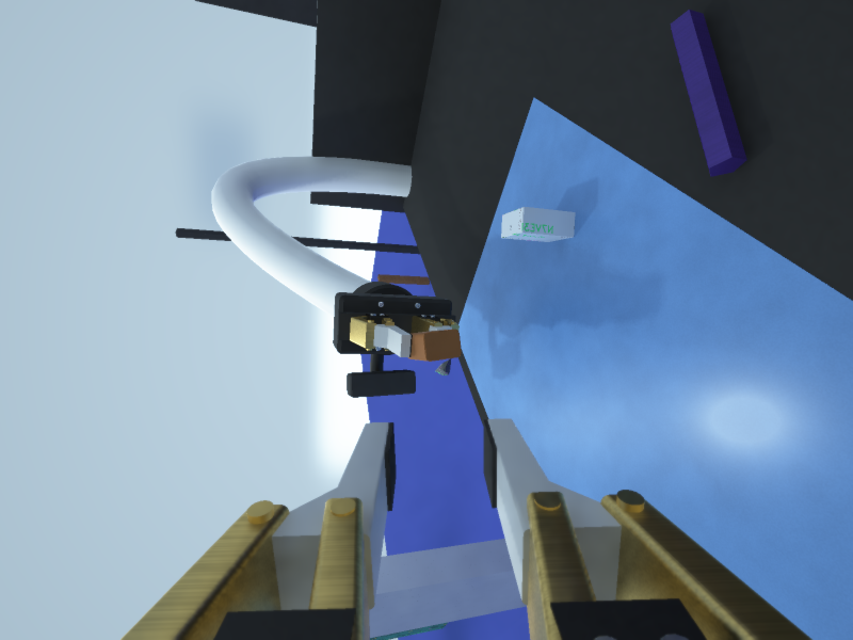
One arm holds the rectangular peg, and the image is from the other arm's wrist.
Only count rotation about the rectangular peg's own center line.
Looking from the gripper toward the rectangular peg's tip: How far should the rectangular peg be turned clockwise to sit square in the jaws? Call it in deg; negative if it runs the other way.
-7.2
